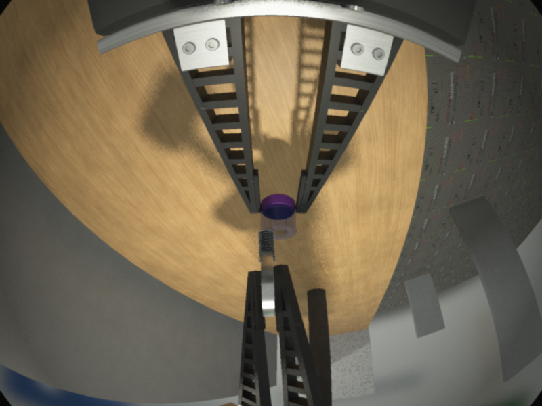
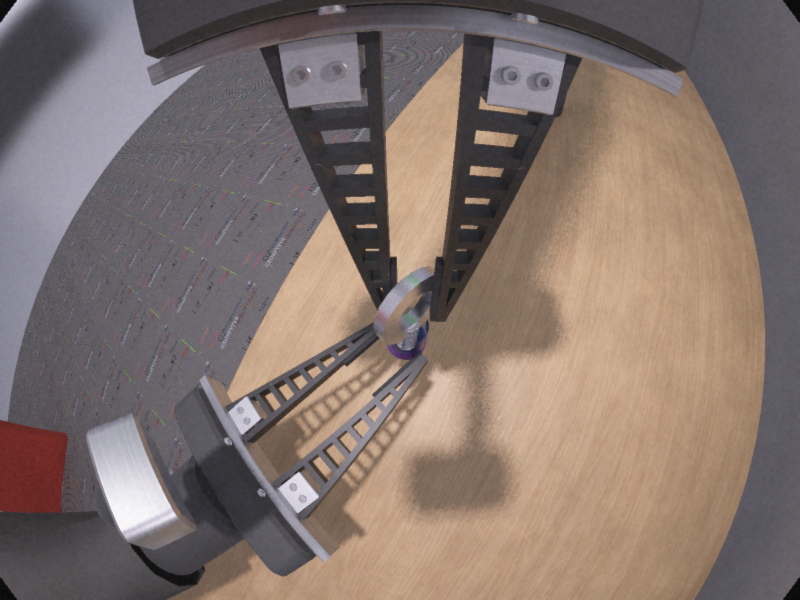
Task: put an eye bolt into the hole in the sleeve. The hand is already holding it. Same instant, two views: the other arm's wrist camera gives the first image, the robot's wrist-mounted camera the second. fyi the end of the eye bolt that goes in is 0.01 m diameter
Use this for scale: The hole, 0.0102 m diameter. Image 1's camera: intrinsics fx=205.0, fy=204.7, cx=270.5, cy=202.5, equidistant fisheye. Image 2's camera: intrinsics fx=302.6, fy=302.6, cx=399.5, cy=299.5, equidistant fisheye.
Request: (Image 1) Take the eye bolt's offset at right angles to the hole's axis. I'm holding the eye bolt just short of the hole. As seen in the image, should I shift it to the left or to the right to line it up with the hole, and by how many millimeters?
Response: To the right, 7 mm

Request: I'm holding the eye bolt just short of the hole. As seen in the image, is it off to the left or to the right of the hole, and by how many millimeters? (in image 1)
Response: To the left, 7 mm

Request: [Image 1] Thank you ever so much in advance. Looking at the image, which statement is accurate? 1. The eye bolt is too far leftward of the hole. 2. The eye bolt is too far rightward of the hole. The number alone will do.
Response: 1

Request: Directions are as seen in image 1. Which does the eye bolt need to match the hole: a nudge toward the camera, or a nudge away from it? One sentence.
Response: It needs a nudge away from the camera.

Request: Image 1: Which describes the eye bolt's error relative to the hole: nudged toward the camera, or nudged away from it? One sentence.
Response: It's nudged toward the camera.

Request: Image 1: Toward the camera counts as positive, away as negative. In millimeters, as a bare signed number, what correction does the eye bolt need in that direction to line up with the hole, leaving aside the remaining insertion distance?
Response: -8

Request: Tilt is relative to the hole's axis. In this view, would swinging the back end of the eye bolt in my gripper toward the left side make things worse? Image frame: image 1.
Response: No

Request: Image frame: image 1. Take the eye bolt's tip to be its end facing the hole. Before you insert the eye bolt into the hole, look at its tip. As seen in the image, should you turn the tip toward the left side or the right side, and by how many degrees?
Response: The right side, 2 degrees

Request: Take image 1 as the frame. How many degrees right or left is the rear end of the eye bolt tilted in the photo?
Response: 2° right.

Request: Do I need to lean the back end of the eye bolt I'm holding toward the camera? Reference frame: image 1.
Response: Yes.
